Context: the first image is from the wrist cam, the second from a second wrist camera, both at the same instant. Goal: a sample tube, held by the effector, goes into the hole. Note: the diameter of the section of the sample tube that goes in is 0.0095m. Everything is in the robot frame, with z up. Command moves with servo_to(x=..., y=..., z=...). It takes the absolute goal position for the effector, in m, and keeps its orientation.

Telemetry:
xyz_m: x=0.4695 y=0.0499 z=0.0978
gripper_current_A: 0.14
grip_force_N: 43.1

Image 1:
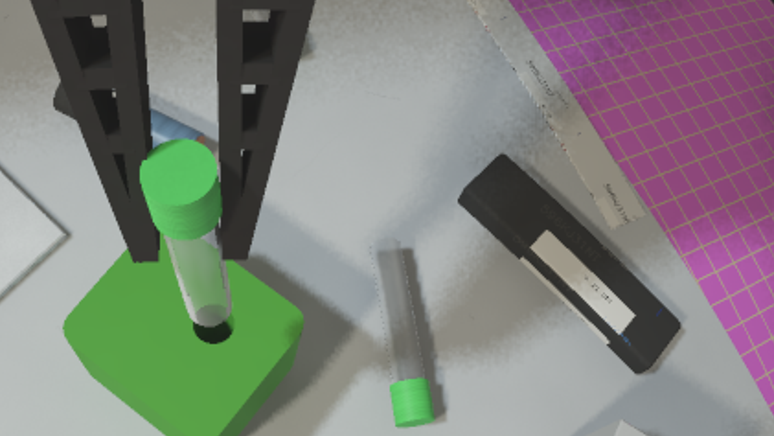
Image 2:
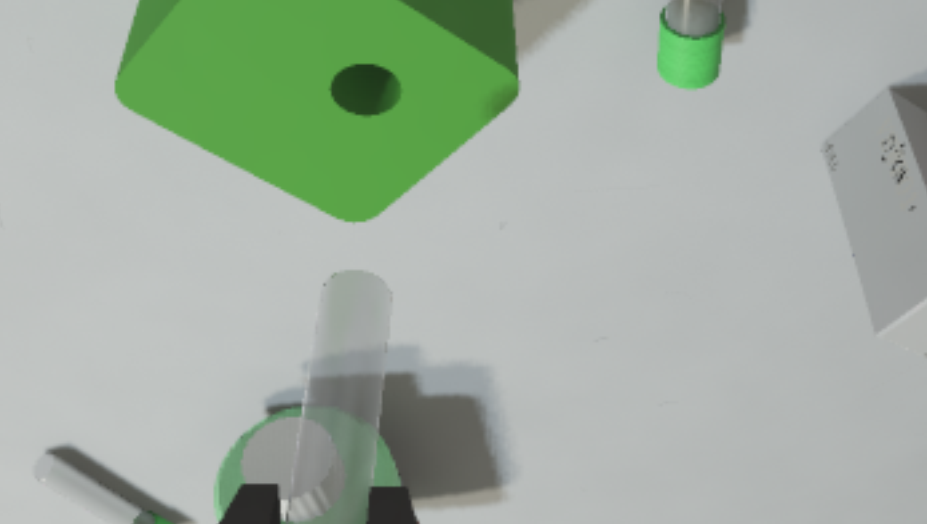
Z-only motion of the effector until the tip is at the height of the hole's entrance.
servo_to(x=0.4695, y=0.0499, z=0.0662)

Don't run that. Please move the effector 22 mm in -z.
servo_to(x=0.4695, y=0.0499, z=0.0758)
